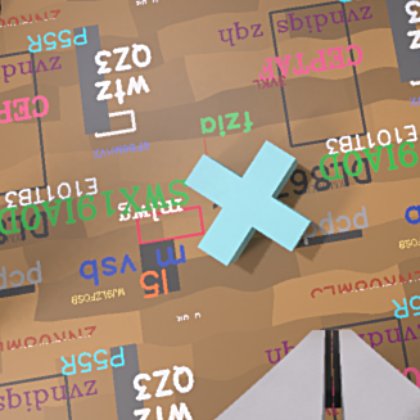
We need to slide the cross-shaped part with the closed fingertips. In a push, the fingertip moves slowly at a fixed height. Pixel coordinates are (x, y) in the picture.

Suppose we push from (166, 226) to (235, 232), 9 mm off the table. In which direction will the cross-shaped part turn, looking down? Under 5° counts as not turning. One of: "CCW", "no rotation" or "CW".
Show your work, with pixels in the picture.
In the picture, it goes mostly right.
The center of mass is at (250, 202).
The push's line passes below the center of mass.
Pushing right, below the center of mass, turns it counterclockwise.
Answer: CCW
